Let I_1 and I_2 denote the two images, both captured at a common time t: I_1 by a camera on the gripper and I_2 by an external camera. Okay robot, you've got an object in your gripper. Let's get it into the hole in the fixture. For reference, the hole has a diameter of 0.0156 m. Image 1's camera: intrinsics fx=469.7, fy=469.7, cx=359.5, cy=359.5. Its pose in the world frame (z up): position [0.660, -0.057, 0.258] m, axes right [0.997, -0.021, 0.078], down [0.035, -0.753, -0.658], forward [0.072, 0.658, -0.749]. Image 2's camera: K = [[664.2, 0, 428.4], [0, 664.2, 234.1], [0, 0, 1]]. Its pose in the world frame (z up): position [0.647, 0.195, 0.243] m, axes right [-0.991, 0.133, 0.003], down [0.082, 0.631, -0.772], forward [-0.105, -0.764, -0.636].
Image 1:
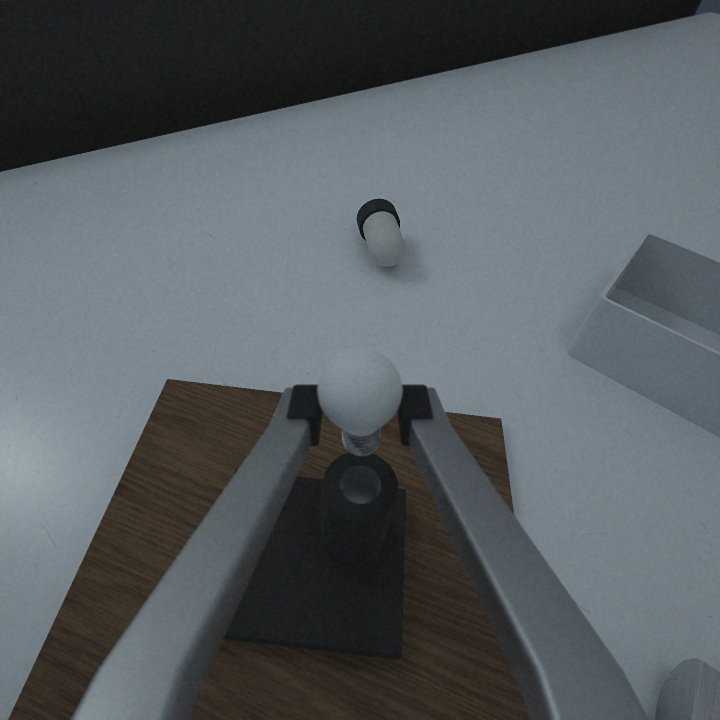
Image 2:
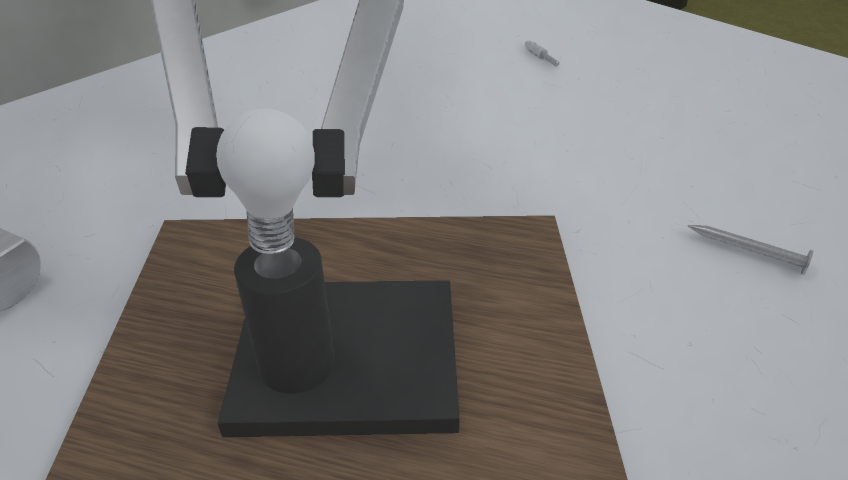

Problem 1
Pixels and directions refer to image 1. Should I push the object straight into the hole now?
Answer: Not yet. Tilt the object's upper end 5° right, pivoting on its leading end. Shift the object 2 mm right and 9 mm towards the camera. Then guide it straight in.
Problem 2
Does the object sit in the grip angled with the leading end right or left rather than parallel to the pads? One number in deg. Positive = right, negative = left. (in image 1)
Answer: +1
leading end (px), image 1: (361, 440)
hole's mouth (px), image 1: (360, 484)
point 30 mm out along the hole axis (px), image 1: (367, 442)
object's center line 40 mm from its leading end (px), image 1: (359, 370)
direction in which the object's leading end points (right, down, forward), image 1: [0.02, 0.65, 0.76]
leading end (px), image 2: (271, 240)
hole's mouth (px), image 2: (277, 262)
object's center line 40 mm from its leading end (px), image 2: (264, 126)
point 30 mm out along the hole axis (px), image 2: (264, 189)
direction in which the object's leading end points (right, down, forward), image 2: [-0.10, 0.78, 0.62]
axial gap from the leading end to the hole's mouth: 17 mm
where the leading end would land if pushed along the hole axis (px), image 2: (279, 280)
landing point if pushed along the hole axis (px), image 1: (357, 463)
